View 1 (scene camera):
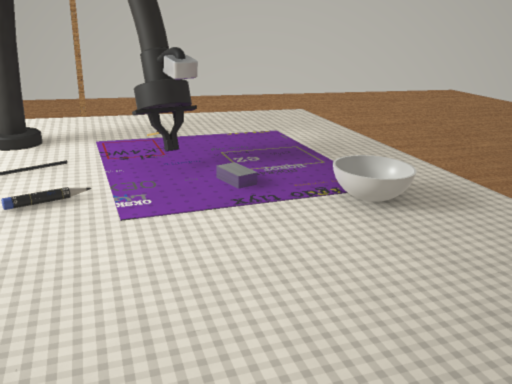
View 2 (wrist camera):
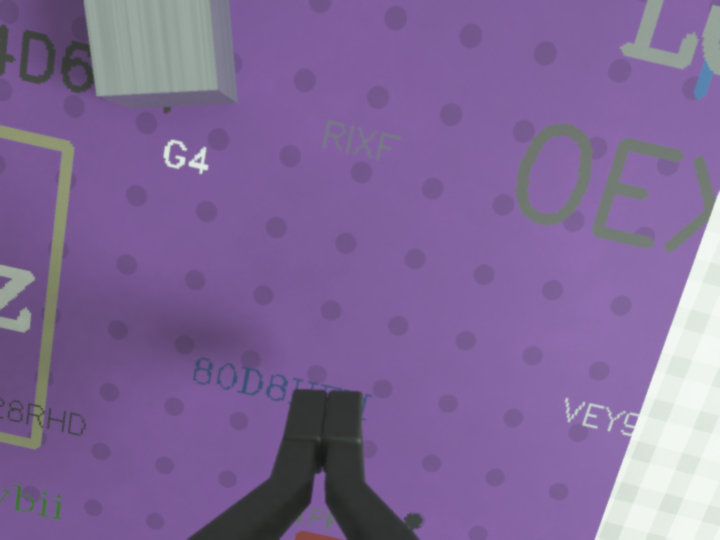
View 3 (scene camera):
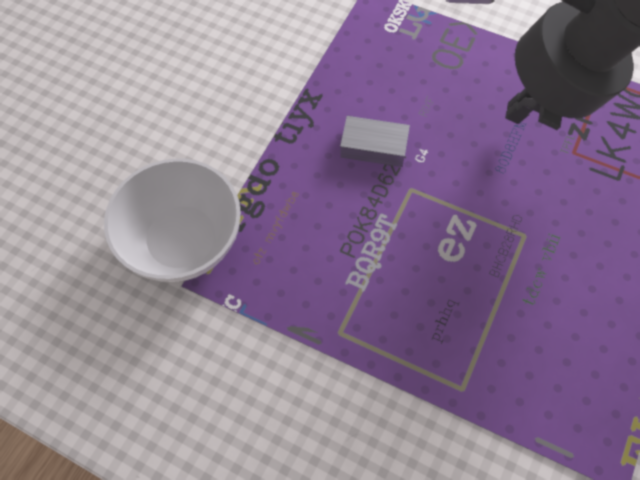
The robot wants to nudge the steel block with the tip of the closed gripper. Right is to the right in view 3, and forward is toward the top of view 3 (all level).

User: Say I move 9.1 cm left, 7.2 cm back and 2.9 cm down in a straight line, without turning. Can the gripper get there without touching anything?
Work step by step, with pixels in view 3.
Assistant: Path of the gripper's tip: [513, 113] to [410, 200]
Height above the table: 2.4 cm to -0.5 cm
After 9.1 cm, a finger hits the table at [442, 181].
Answer: No
